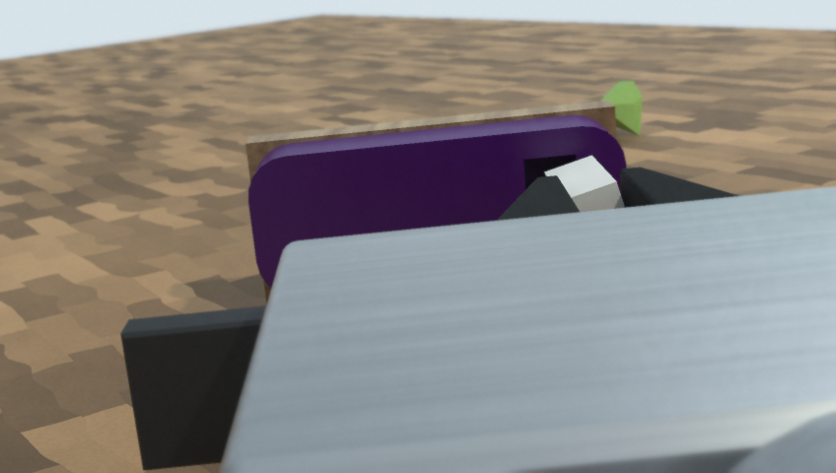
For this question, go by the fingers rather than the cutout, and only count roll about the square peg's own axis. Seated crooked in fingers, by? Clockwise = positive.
-14°

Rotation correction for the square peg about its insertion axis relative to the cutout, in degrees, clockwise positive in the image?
+14

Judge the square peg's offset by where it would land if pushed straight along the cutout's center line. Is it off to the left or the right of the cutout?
right
